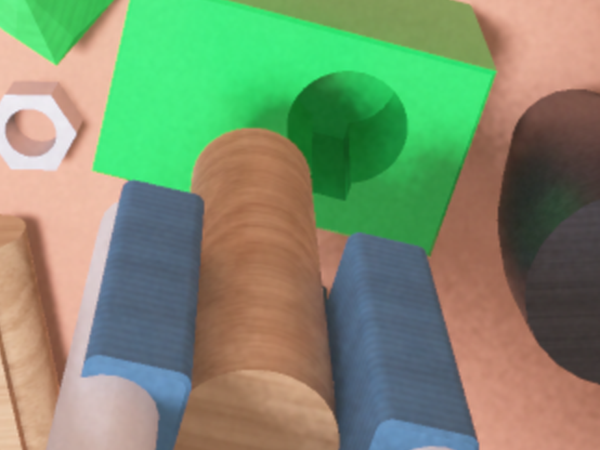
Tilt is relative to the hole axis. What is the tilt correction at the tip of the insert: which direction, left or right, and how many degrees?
Right, 3°
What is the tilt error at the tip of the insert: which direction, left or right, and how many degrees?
Left, 3°
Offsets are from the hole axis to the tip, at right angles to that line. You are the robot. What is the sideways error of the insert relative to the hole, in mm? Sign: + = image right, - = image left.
-14.9 mm
